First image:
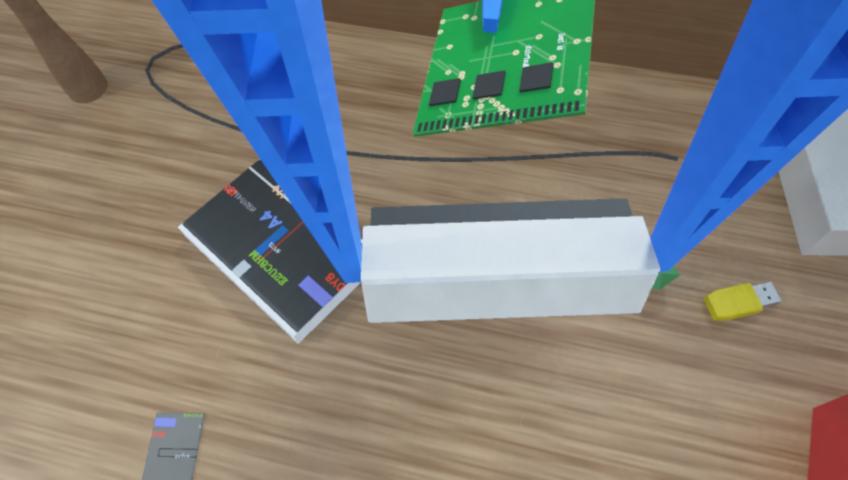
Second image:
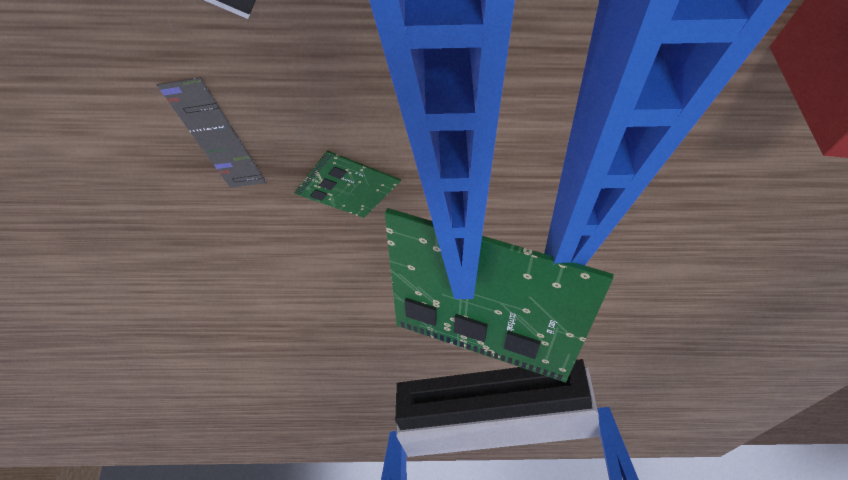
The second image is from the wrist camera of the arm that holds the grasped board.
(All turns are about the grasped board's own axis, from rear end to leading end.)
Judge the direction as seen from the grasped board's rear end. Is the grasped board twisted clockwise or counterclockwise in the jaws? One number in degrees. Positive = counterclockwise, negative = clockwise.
-22
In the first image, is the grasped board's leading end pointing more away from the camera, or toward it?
toward
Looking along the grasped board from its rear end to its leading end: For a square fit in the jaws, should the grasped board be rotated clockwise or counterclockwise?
counterclockwise
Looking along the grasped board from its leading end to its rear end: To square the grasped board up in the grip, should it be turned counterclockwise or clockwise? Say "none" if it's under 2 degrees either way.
clockwise
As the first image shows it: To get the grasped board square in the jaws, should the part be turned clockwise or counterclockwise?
clockwise
